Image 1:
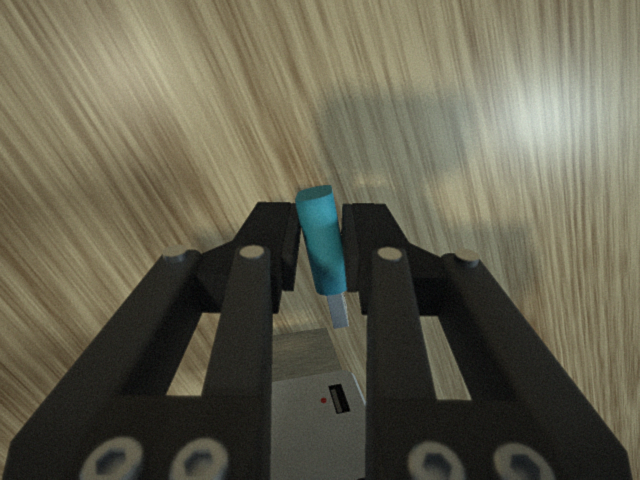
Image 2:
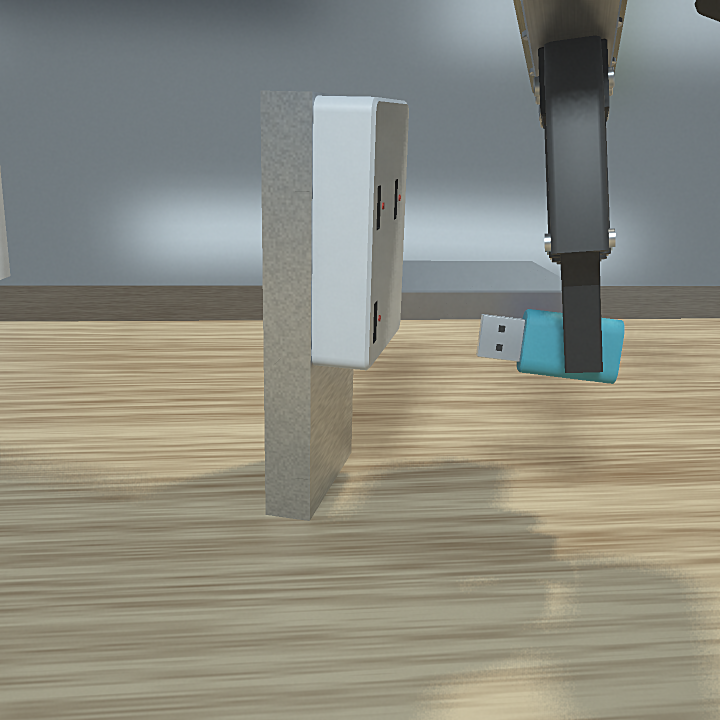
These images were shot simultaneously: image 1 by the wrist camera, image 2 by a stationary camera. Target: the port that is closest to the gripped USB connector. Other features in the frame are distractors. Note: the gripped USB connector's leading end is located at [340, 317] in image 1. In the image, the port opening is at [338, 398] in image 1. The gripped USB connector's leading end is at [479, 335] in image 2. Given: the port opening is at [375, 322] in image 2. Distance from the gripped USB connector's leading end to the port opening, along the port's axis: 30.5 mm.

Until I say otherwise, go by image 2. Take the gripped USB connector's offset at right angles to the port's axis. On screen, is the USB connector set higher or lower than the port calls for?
lower
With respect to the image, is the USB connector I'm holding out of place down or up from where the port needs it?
down
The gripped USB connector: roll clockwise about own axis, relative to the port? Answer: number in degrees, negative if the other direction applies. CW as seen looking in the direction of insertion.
12
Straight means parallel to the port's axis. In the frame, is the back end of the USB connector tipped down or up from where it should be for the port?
down
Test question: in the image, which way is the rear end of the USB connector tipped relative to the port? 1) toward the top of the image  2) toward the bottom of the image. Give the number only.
2
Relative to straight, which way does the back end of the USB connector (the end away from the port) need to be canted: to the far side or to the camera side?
Camera side
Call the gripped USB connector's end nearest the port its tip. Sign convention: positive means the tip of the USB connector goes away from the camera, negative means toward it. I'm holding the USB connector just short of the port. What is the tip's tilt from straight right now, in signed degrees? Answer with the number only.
-10
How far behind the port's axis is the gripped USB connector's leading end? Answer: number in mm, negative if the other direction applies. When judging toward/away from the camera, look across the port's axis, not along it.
-0.8
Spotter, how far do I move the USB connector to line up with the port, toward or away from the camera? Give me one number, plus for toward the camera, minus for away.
-0.8 mm
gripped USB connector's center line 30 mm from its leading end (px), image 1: [320, 223]
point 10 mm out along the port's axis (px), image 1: [338, 373]
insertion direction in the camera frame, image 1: [0.03, 0.93, 0.36]
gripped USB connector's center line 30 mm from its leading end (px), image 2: [585, 348]
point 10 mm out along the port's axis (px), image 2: [408, 325]
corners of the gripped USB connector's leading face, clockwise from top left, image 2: [481, 313], [483, 314], [477, 356], [475, 355]
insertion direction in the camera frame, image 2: [-0.97, -0.09, 0.21]
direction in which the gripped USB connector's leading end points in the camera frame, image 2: [-0.99, -0.12, 0.04]
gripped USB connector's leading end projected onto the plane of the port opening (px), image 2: [374, 326]
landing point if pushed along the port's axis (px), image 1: [341, 395]
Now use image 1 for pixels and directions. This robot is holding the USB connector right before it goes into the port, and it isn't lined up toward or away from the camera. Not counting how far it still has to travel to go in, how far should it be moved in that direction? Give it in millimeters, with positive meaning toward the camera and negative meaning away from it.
+1.2 mm
